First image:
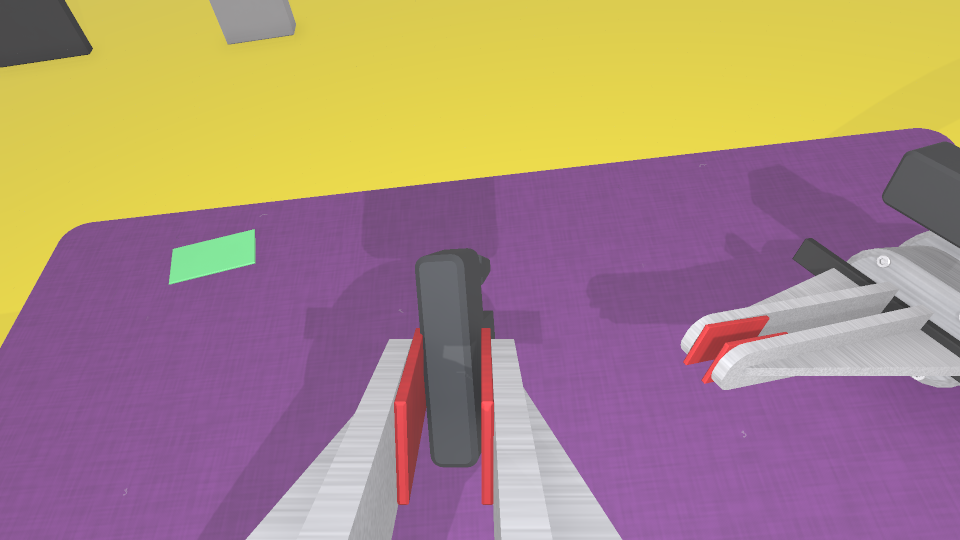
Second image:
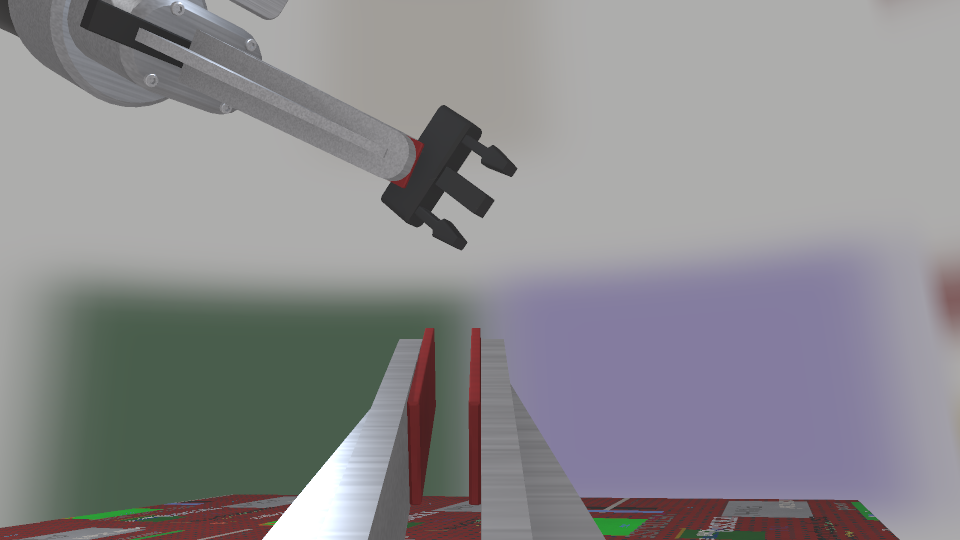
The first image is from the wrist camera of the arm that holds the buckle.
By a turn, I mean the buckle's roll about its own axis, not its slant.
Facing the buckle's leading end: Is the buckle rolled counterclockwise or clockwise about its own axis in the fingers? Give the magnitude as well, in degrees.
4 degrees clockwise
